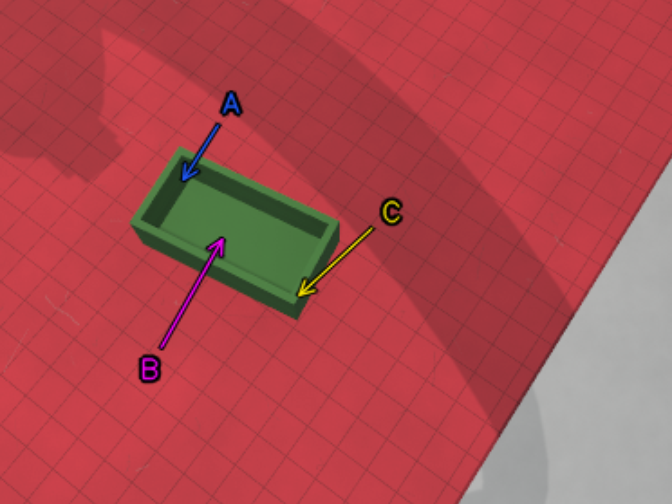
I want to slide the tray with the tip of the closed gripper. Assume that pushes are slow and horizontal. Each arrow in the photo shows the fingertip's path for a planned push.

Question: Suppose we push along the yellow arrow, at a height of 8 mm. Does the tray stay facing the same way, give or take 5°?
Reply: No.
